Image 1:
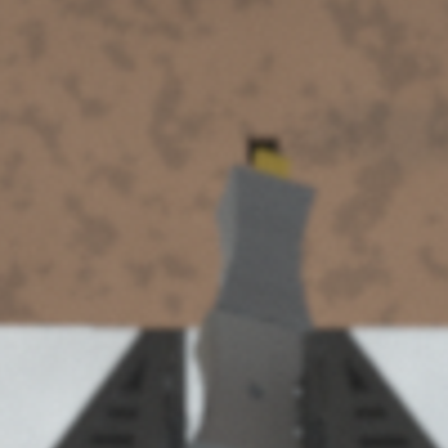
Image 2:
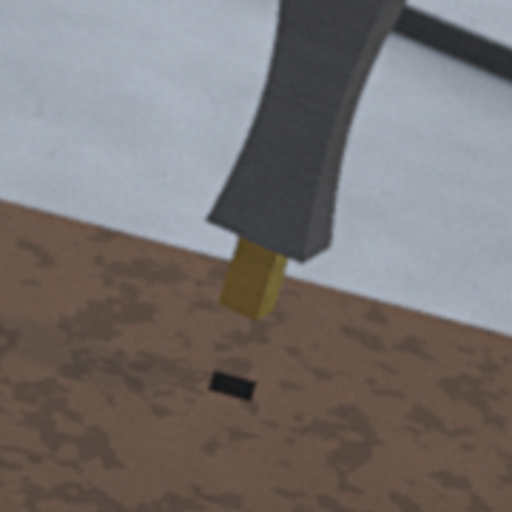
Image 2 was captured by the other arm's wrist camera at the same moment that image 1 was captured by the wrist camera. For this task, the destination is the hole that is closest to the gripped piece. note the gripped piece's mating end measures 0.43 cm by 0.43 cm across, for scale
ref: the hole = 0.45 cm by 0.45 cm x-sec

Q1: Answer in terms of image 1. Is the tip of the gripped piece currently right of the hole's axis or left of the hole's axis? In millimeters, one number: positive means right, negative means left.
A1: 0.6
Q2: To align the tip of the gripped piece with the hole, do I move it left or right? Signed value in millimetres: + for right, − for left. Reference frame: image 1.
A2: -0.6
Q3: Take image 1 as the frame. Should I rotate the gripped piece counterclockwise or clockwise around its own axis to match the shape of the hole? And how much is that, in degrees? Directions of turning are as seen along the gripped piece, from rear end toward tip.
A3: Hard to tell from this view: probably between 4.0° clockwise and 29.0° counterclockwise. I'd look again from closer, or from another side.
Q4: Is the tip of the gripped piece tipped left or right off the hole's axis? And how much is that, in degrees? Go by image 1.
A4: 4.0° right
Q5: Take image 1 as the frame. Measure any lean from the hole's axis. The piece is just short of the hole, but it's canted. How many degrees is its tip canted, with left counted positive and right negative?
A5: -4.0°
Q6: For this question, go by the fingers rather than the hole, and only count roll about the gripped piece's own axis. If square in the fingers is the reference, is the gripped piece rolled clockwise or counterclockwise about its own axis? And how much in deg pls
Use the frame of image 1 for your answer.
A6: Hard to tell from this view: somewhere between 29.0° clockwise and 4.0° counterclockwise. A closer look or another angle would help.
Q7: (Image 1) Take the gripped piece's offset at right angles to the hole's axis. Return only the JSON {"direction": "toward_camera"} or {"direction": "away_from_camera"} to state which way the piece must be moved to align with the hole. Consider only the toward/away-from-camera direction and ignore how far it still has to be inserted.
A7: {"direction": "away_from_camera"}
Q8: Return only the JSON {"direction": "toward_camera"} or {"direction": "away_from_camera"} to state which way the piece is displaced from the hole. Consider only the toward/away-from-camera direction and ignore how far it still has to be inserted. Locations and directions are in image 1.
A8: {"direction": "toward_camera"}
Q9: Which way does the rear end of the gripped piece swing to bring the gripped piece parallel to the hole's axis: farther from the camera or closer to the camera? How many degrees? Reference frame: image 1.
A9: 5.1° closer
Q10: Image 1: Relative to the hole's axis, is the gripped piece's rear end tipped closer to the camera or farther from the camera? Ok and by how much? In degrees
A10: 5.1° farther
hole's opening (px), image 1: [263, 151]
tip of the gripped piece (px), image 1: [268, 167]
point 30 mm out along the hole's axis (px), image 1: [268, 262]
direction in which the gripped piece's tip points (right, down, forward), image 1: [0.07, -0.61, 0.79]
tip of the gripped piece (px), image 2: [245, 308]
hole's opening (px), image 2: [232, 386]
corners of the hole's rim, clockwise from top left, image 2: [214, 369], [257, 381], [251, 402], [207, 390]
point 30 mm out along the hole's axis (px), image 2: [295, 117]
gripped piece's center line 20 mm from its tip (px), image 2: [302, 122]
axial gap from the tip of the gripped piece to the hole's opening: 10.0 mm
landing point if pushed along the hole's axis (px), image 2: [224, 395]
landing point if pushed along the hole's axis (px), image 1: [267, 136]
